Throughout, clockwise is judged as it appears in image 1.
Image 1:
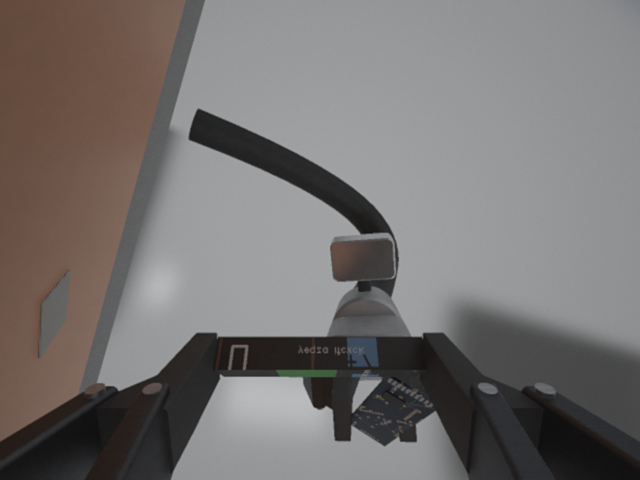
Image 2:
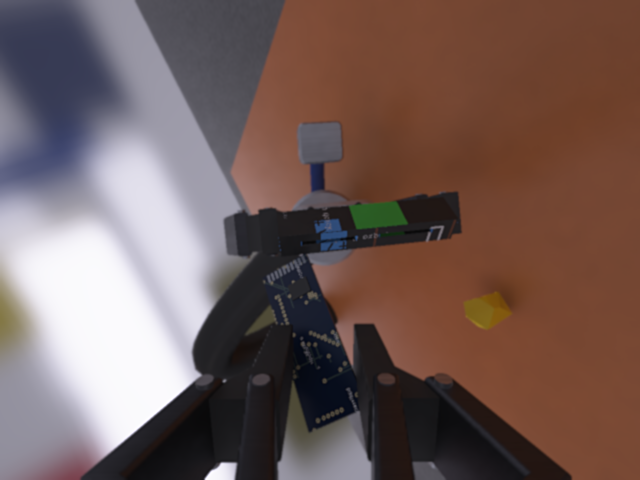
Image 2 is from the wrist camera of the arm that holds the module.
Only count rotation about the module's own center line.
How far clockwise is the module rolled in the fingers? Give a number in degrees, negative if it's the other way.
25
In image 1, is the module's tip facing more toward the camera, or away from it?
Toward
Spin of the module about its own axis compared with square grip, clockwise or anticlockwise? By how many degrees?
25° clockwise
